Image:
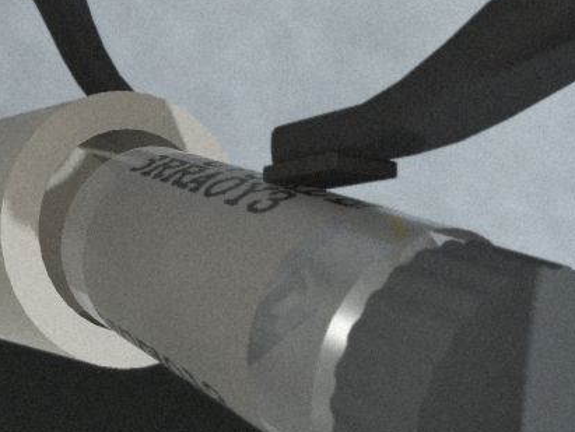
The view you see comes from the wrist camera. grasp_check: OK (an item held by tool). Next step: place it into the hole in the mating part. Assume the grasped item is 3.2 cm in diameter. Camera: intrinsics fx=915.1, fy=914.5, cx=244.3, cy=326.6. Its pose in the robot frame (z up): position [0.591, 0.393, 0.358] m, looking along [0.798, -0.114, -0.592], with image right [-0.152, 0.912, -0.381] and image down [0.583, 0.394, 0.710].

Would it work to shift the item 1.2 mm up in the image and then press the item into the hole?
No. Tilt the item's tail end 12° up in the image, pivoting on its leading end. Then make that move, and guide it straight in.

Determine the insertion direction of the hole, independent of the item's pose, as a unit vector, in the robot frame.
[0.68, -0.66, -0.32]

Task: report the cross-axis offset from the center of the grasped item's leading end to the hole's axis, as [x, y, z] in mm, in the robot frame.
[-0.9, -0.7, -0.5]

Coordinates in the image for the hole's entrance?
(133, 231)

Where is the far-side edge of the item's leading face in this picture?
(213, 240)

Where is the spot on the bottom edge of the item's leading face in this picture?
(136, 317)

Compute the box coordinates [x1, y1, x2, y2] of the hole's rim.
[38, 130, 217, 332]

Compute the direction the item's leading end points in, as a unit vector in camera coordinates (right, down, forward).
[-0.55, -0.29, 0.79]

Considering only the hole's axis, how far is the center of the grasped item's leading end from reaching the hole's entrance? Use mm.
3.0 mm

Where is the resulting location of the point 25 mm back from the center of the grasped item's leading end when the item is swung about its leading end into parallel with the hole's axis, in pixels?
(226, 241)

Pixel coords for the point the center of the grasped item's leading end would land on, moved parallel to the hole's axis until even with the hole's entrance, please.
(136, 238)
